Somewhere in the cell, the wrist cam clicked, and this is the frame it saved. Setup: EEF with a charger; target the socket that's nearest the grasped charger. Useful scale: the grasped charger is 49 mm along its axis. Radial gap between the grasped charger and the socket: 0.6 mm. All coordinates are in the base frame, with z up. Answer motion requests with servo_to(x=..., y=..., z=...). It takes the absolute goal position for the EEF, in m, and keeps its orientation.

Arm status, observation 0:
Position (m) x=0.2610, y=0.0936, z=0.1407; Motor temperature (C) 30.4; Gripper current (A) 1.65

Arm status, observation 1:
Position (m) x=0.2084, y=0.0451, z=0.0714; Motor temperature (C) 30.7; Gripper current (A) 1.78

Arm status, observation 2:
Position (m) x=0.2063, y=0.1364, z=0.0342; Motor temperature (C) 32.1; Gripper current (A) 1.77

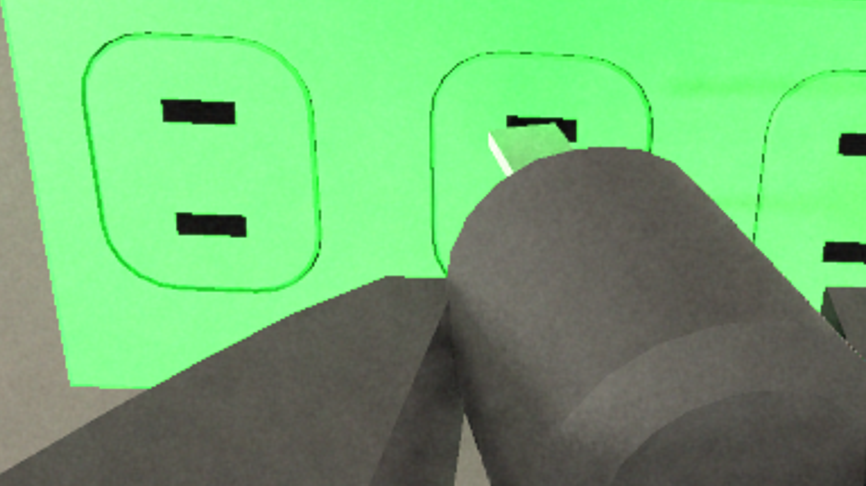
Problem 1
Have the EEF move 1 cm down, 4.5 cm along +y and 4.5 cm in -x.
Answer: servo_to(x=0.1613, y=0.1814, z=0.0242)
